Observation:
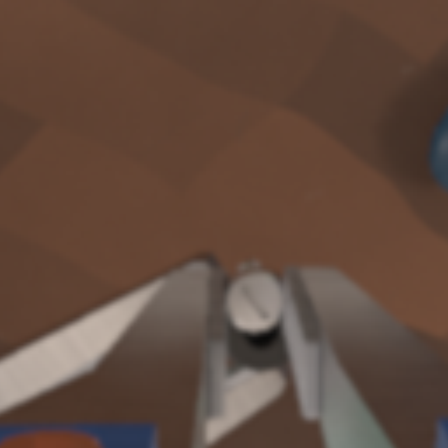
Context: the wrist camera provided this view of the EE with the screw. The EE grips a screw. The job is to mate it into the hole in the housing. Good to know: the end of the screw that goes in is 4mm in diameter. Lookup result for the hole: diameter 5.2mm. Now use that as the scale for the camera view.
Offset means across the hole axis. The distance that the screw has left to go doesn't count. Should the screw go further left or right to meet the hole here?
right
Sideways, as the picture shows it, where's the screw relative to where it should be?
Too far left
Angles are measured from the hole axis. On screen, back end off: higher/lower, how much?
Lower, 3°
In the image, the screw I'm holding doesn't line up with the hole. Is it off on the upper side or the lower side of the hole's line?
upper
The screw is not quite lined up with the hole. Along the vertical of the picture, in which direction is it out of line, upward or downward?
Upward
